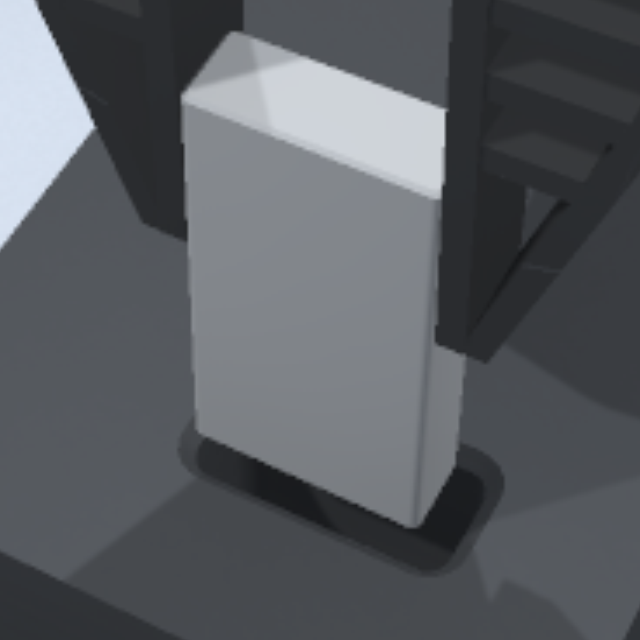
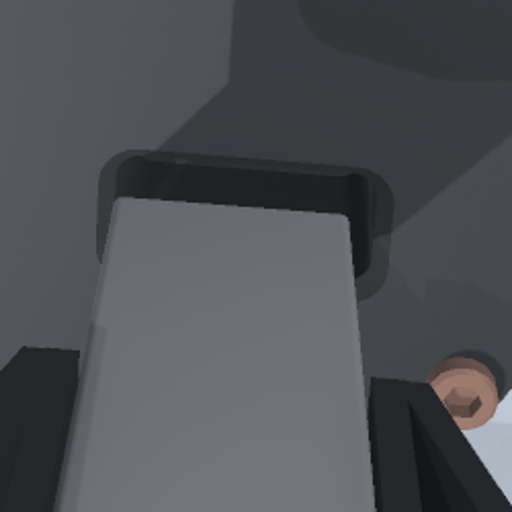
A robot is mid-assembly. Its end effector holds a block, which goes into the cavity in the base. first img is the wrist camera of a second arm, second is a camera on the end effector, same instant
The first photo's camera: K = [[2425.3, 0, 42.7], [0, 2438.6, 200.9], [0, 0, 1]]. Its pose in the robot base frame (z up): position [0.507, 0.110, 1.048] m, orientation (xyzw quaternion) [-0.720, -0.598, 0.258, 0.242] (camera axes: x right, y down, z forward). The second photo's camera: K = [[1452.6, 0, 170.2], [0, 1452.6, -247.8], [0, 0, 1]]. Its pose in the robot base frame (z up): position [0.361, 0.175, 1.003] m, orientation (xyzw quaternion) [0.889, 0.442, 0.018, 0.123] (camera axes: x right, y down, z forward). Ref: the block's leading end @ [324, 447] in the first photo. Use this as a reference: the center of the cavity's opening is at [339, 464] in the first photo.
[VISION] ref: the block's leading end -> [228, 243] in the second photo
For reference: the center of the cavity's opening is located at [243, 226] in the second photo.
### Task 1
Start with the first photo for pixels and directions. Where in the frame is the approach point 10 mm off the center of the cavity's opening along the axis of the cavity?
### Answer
[340, 381]

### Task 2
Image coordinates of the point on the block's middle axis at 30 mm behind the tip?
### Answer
[330, 170]

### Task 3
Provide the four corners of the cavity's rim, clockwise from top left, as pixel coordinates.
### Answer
[246, 365], [496, 472], [439, 570], [185, 456]

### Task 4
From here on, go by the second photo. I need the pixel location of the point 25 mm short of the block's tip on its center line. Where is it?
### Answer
[216, 478]

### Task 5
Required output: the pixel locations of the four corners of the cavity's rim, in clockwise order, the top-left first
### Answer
[115, 161], [379, 183], [370, 291], [110, 268]

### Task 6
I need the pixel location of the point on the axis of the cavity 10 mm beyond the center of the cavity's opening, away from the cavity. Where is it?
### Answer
[239, 304]

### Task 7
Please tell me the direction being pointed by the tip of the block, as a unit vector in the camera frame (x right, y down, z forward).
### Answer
[0.07, -0.23, 0.97]

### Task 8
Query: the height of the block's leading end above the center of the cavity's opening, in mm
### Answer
2 mm

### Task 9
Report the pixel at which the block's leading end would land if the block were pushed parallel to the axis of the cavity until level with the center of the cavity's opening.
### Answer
[229, 229]

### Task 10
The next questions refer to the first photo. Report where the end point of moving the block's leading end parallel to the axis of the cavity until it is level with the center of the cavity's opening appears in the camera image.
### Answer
[324, 462]

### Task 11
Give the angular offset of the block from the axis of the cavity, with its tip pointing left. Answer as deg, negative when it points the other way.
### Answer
0

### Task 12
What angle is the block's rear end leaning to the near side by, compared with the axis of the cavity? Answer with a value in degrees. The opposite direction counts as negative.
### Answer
0

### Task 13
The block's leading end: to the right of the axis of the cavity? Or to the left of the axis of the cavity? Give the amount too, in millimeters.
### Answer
left, 1 mm

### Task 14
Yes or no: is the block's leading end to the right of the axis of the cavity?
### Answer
no

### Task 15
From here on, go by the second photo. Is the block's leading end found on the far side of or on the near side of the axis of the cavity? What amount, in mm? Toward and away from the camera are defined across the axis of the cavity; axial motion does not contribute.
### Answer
0 mm
